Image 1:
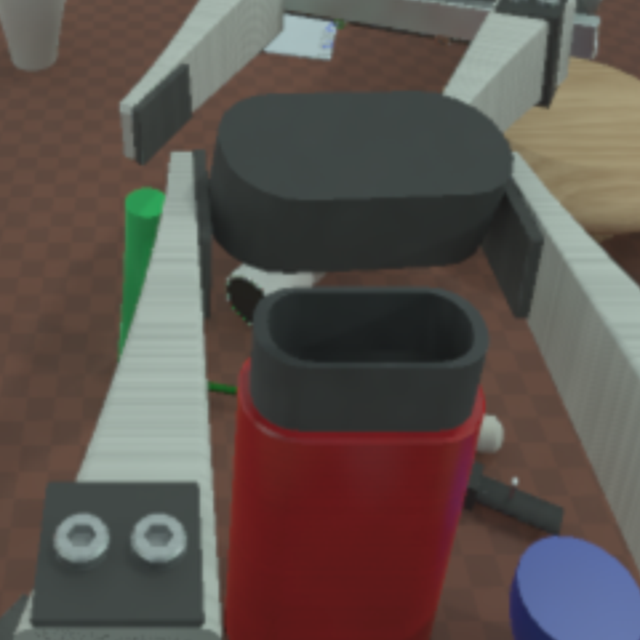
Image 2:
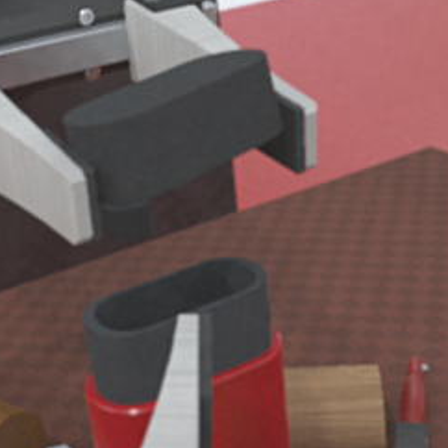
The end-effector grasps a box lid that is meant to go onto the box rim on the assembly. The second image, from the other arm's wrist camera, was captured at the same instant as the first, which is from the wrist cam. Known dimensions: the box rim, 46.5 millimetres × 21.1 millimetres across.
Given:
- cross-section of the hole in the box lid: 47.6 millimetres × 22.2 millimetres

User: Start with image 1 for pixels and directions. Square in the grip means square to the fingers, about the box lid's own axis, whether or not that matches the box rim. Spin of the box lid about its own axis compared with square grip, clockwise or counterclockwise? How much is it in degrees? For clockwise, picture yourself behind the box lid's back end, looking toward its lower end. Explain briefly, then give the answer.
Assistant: Across its lower end, its midline runs from [206, 220] to [475, 209]
Square in the fingers, that would run from [204, 205] to [482, 224]
So it's rolled about 8° counterclockwise
=> 8° counterclockwise

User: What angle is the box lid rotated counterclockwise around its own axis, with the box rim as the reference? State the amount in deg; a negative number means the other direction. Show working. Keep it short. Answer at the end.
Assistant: Across its lower end, its midline runs from [206, 220] to [475, 209]
Matched to the box rim, that would run from [204, 204] to [482, 225]
So it's rolled about 9° counterclockwise
=> 9

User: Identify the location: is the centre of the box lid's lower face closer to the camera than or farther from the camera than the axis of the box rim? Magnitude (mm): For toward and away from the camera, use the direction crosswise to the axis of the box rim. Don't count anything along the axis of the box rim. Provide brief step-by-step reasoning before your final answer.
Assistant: Image 1: lower end at [344, 215], box rim at [369, 325]
Image 2: lower end at [187, 159], box rim at [176, 294]
Let g be the gap along the axis, d the offset away from image 1's camera, and s the offset to the right in image 1
s ≈ -7.4 mm
In image 1 it looks 18.1 mm out along the axis: 0.7 g + 0.71 d + 0.02 s = 18.1
In image 2 it looks 30.5 mm out along the axis: 0.88 g - 0.47 d - 0.08 s = 30.5
Solving: g = 31.3 mm, d = -5.1 mm
=> 5.1 mm closer

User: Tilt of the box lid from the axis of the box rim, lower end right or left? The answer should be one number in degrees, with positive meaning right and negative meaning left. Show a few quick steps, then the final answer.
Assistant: Lower end at [344, 215]
10 mm back along its center line: [356, 175]
If it were straight, that would be at [349, 171]
The difference has a component of 7.3 px right
At about 5.8 px/mm, that's 7.3 / 5.8 = 1.3 mm
Its back end leans asin(1.3 / 10) = 7° that way, so its lower end points left
=> -7

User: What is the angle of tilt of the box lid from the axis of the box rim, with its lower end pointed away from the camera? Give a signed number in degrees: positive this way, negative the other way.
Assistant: 5

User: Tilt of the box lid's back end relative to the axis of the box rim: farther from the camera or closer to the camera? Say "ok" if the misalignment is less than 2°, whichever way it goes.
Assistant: Closer
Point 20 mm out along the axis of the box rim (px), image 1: [381, 250]
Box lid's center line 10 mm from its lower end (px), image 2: [176, 119]
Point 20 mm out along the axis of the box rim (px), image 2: [166, 218]
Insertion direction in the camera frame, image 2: [0.10, 0.91, 0.39]
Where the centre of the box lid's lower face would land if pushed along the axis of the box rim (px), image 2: [201, 278]
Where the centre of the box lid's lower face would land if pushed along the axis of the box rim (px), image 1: [329, 337]
